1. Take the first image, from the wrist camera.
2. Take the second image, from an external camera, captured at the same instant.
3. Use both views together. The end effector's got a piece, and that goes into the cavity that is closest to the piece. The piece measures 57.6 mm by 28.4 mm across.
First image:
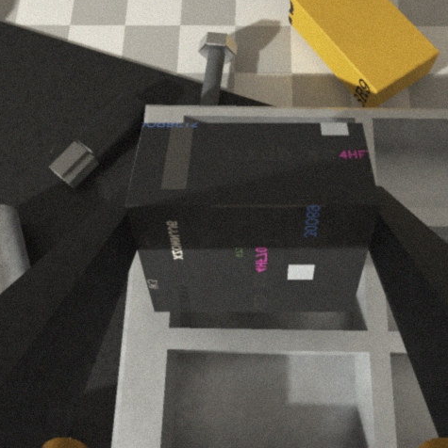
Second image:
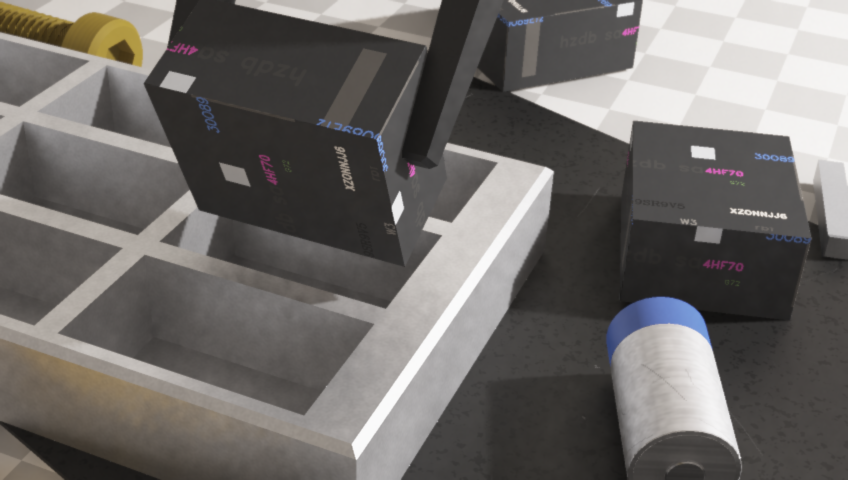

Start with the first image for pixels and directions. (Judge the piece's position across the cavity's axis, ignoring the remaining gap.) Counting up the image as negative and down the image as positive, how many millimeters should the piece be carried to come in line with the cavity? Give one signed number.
-1 mm

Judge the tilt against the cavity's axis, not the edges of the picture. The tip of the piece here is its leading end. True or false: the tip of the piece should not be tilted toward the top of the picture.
False

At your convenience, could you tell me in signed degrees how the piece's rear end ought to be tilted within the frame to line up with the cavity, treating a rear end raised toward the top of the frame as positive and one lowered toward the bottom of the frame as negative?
-22.2°

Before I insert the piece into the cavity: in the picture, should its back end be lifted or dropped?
Dropped

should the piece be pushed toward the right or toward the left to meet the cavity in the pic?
toward the right

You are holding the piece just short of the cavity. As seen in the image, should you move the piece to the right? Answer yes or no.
Yes
